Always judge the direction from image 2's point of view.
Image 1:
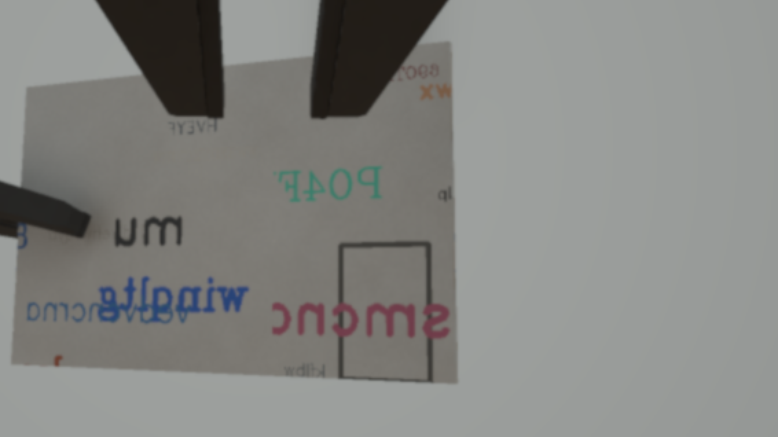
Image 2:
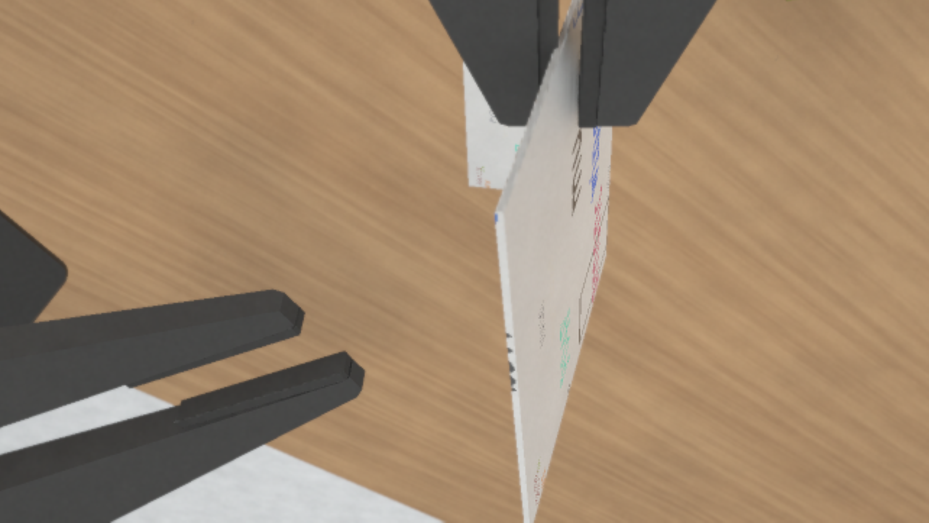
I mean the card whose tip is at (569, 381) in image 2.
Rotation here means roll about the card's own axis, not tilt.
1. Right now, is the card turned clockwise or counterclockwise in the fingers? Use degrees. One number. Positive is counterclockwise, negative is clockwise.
-14

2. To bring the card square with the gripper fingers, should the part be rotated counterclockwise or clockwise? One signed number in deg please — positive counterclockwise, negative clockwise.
14
